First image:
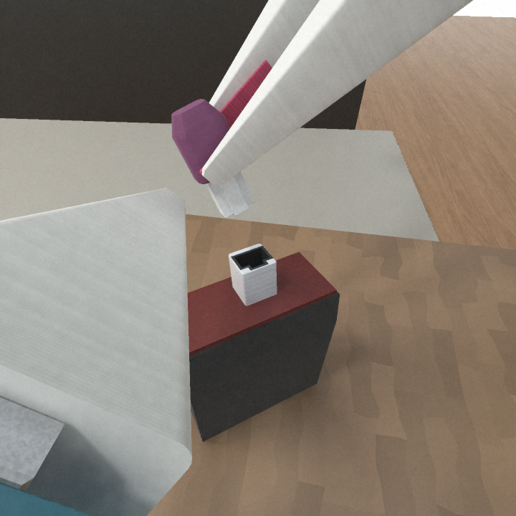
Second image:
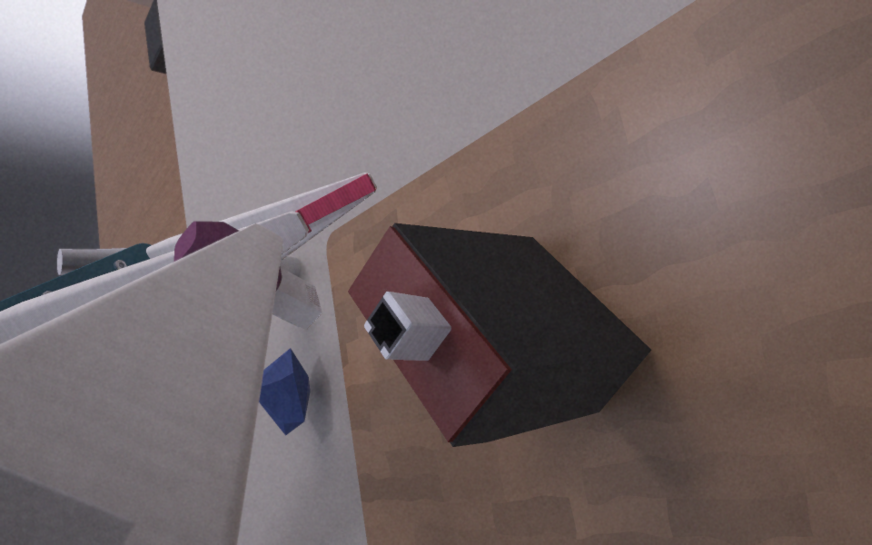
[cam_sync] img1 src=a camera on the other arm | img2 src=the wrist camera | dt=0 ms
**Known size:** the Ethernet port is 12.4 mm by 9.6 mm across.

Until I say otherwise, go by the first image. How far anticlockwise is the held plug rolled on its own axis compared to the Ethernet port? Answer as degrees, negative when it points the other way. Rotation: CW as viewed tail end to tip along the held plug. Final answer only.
-1.7

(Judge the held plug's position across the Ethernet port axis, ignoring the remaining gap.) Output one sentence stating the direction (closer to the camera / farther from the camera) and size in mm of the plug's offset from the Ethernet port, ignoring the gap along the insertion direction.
The plug is 2 mm closer to the camera.

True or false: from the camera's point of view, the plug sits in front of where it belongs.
True

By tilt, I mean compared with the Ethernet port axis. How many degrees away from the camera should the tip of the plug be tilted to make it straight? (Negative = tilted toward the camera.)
5.1°

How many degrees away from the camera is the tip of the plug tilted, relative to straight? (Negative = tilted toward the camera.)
-5.1°

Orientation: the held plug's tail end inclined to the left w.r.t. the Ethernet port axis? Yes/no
yes

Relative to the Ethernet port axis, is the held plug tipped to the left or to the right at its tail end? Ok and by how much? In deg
18.7° left
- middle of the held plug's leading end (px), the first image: [237, 207]
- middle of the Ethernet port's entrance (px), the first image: [251, 257]
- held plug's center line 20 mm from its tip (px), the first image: [212, 156]
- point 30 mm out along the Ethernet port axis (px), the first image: [246, 190]
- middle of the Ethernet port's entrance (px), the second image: [386, 324]
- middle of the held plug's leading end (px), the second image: [311, 307]
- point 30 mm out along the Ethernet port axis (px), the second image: [300, 316]
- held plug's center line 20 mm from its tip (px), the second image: [247, 274]
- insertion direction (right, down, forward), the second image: [0.66, 0.14, 0.74]
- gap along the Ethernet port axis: 25 mm
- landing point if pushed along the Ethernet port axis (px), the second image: [379, 315]
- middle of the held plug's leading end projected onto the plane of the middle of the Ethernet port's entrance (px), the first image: [242, 260]

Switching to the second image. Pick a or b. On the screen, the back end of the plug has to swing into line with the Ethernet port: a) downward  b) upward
a
